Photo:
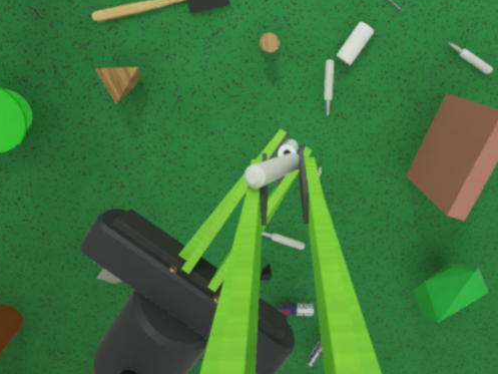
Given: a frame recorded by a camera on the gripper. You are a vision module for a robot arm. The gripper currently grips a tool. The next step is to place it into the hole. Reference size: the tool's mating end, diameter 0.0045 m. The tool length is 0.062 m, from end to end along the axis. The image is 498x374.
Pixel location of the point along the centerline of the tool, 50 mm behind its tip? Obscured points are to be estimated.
(266, 172)
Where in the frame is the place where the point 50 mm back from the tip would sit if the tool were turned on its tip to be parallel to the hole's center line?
(300, 183)
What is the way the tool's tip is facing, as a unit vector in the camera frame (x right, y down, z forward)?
[0.37, -0.06, 0.93]
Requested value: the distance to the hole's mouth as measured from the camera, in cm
19.7 cm
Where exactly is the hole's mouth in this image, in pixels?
(286, 153)
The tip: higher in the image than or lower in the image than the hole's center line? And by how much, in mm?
higher, 2.2 mm
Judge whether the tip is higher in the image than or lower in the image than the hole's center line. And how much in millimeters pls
higher, 2.2 mm
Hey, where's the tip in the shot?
(306, 156)
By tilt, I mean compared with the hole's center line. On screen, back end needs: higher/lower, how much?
Lower, 4°
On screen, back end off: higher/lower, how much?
Higher, 4°
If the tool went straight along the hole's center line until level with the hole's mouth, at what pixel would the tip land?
(307, 150)
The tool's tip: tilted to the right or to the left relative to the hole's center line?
right
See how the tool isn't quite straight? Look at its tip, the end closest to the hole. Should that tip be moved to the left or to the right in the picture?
Left
